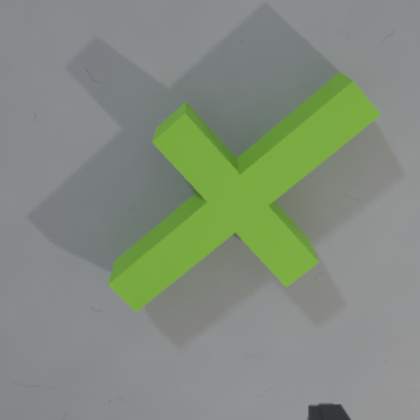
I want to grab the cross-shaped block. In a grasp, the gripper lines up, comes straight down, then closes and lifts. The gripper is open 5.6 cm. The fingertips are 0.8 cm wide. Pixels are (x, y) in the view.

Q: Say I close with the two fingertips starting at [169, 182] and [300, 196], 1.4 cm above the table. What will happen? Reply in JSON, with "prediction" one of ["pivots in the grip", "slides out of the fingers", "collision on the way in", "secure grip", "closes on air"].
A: {"prediction": "secure grip"}
